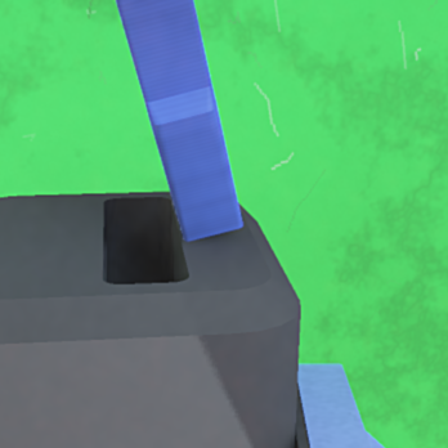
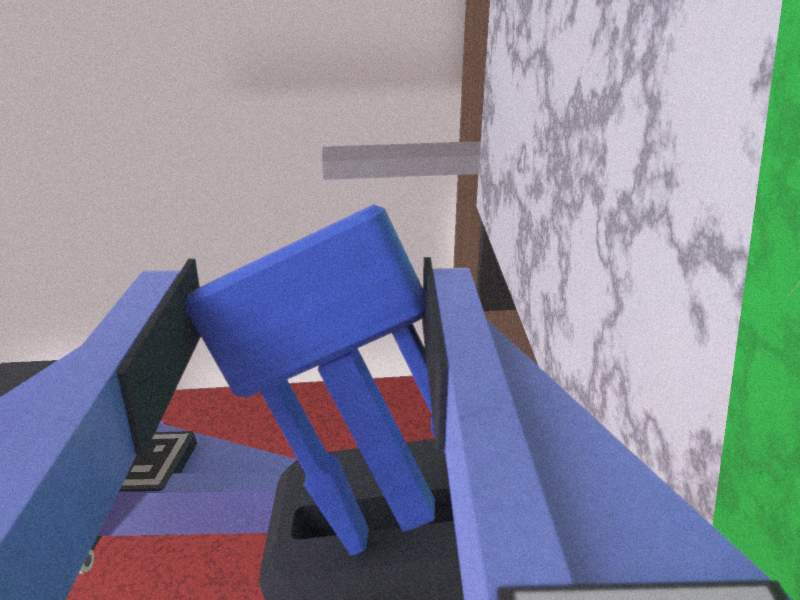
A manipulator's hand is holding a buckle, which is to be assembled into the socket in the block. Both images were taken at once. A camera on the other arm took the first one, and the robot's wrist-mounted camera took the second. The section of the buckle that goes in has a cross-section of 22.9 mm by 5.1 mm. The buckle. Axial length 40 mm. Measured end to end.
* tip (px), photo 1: (198, 170)
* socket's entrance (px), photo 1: (141, 234)
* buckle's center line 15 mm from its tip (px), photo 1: (157, 9)
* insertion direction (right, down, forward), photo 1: [0.00, 0.89, 0.46]
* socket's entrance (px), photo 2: (375, 513)
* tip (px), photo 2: (420, 517)
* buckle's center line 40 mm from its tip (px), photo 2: (282, 250)
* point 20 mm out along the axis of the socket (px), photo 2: (351, 401)
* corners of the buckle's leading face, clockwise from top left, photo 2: (354, 533), (489, 479), (492, 499), (350, 556)
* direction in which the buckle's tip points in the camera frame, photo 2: [0.43, 0.88, 0.20]
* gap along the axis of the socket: 3.8 mm
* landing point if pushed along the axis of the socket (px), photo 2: (423, 537)
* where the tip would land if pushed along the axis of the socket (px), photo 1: (198, 210)

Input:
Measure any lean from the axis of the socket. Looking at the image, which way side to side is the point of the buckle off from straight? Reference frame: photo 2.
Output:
Right

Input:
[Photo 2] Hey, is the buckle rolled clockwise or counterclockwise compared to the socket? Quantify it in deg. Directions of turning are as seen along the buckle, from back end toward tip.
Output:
0.0 deg

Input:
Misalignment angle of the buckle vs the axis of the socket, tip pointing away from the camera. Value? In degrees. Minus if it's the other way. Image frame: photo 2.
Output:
-16.2

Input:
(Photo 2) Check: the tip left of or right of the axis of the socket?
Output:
right

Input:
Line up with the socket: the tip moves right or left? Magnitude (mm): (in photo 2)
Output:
left, 6.1 mm

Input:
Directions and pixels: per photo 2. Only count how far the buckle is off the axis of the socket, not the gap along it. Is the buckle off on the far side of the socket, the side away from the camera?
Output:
No

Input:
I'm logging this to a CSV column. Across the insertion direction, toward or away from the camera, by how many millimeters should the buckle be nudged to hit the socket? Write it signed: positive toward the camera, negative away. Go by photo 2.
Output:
-6.4
